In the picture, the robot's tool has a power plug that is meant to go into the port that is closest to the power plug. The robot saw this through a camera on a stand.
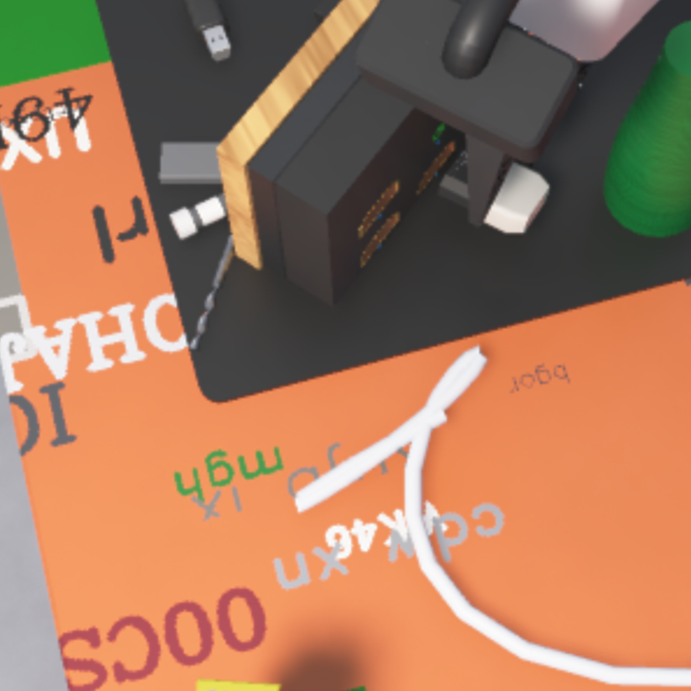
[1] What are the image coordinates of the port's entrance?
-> x=436, y=165
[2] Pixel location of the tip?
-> x=452, y=169
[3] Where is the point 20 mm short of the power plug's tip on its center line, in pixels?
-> x=496, y=190
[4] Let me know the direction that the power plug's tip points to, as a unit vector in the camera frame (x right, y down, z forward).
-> [-0.87, -0.45, 0.20]
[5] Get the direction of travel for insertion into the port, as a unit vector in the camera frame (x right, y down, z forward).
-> [-0.81, -0.53, 0.24]
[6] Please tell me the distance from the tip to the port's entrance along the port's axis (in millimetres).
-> 7.2
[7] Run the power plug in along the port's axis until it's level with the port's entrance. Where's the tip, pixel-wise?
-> x=437, y=160
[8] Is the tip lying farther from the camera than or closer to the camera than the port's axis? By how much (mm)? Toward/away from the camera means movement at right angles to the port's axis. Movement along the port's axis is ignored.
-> Unclear from this view: somewhere between 10.0 mm closer and 5.0 mm farther. I'd look again from closer, or from another side.
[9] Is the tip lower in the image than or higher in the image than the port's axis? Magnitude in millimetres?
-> 1.7 mm higher
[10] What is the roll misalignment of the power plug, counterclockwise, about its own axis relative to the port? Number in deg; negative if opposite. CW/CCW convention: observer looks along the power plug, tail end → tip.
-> -17.0
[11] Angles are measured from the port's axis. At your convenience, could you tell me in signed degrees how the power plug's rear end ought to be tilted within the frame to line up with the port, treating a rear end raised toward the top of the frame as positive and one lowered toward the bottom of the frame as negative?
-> -5.4°
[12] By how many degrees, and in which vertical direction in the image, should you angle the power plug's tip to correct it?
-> 5.4° up
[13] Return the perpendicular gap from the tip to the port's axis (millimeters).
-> 3.5
